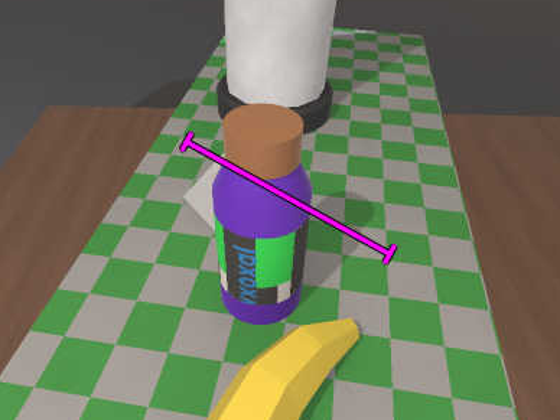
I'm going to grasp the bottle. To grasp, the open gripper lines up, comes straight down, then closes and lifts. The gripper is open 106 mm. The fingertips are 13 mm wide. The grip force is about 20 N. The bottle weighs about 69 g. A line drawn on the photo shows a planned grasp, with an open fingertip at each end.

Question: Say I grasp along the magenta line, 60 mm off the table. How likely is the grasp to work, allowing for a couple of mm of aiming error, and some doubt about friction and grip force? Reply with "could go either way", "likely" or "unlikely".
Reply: likely
